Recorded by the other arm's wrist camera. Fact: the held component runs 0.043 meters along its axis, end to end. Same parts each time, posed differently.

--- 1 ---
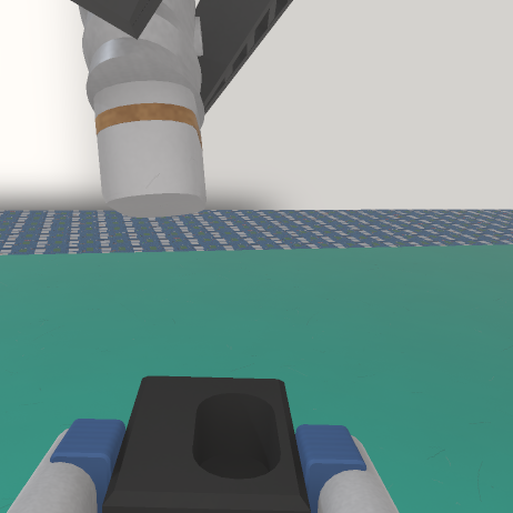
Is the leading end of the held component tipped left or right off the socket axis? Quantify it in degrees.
Right, 6 degrees
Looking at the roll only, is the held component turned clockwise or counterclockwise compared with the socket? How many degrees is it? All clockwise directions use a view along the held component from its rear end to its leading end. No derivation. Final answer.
Clockwise, 1 degree
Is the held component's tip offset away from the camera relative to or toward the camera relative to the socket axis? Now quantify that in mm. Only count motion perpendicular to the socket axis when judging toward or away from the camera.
Away, 0.9 mm
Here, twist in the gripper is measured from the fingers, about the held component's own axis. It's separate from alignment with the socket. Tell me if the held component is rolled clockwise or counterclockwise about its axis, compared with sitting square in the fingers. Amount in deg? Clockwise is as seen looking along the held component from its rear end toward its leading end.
0 degrees
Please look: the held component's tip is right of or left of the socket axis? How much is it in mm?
Left, 13.9 mm
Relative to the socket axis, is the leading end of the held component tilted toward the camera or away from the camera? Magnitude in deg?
Toward, 18 degrees
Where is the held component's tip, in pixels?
(159, 207)
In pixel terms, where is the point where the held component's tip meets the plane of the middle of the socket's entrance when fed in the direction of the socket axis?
(162, 427)

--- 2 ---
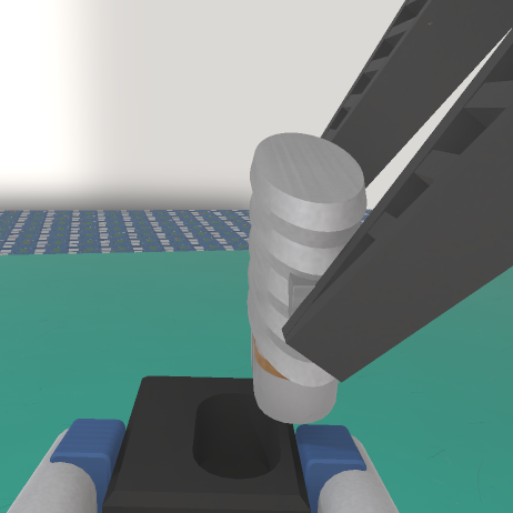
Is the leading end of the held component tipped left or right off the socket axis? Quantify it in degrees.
Right, 1 degree
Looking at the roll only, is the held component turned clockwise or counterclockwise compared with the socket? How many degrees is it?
Counterclockwise, 1 degree
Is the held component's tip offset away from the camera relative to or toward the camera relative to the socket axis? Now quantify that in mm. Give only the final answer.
Away, 7.9 mm
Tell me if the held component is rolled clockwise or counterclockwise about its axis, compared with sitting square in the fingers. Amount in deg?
0 degrees
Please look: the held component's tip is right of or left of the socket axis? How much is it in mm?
Right, 9.8 mm
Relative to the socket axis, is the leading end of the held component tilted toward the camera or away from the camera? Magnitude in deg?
Away, 10 degrees
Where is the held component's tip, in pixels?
(290, 378)
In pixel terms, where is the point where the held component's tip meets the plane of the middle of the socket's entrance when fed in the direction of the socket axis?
(287, 412)

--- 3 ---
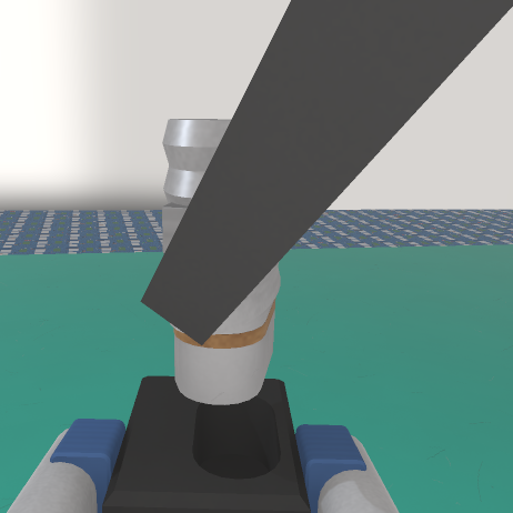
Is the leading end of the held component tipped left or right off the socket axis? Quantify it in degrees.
Right, 1 degree
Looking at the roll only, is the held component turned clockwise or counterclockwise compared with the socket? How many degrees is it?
Clockwise, 12 degrees
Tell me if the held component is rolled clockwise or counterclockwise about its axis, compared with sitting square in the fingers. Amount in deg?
0 degrees
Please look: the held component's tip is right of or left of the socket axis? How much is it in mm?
Left, 2.1 mm
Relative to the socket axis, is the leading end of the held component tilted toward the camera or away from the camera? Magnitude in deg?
Toward, 1 degree
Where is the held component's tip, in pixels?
(227, 368)
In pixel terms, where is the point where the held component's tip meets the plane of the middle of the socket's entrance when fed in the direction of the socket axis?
(225, 430)

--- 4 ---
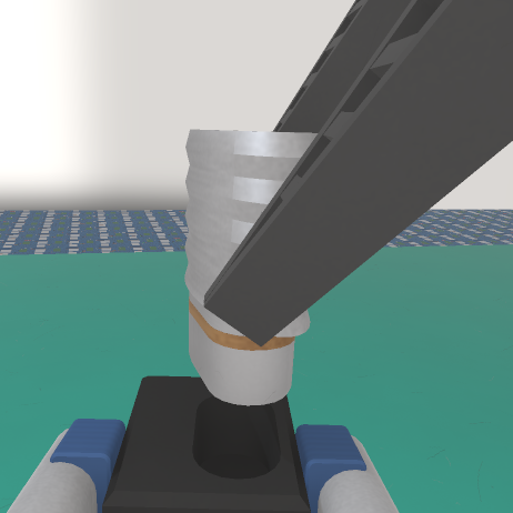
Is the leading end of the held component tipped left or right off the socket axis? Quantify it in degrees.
0 degrees
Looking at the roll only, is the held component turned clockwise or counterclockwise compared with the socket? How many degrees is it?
Counterclockwise, 17 degrees
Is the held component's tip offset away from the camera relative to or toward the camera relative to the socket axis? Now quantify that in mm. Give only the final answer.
Away, 2.3 mm
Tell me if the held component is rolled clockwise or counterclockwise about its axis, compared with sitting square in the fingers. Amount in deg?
Counterclockwise, 17 degrees
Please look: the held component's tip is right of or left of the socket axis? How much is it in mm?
Left, 0.3 mm
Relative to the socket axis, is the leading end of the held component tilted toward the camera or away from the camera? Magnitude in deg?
Toward, 2 degrees
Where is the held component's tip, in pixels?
(236, 371)
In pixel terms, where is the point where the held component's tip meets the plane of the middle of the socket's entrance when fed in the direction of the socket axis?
(234, 423)

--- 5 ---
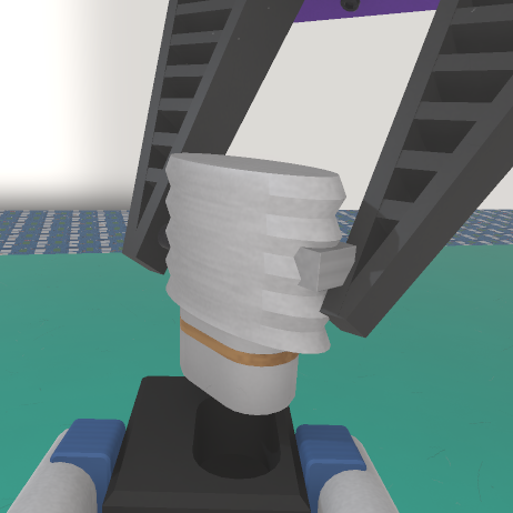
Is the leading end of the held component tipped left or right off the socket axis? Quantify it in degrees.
0 degrees
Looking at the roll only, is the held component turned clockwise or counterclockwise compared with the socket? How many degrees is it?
Counterclockwise, 38 degrees
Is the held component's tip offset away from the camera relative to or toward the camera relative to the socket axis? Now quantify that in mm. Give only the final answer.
Away, 8.3 mm
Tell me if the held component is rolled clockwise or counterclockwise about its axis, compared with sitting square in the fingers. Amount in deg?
Clockwise, 11 degrees
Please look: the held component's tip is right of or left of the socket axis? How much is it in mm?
Left, 0.6 mm
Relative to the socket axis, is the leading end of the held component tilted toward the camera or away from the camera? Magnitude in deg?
0 degrees
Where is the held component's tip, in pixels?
(234, 382)
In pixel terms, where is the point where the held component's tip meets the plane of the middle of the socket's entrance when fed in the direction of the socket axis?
(233, 407)

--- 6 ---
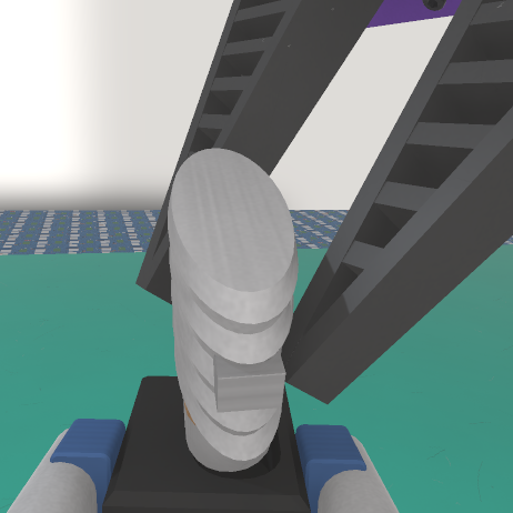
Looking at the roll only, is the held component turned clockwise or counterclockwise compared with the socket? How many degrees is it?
Counterclockwise, 8 degrees
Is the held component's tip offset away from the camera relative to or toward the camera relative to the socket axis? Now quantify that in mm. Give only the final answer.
Toward, 0.2 mm
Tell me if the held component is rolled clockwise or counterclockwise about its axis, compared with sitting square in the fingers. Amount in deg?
Clockwise, 27 degrees
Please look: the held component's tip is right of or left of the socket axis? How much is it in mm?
Left, 2.4 mm
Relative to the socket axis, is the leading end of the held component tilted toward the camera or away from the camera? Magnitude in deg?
Away, 18 degrees
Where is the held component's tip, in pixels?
(224, 411)
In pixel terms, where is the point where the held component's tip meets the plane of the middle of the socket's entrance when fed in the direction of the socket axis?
(223, 430)
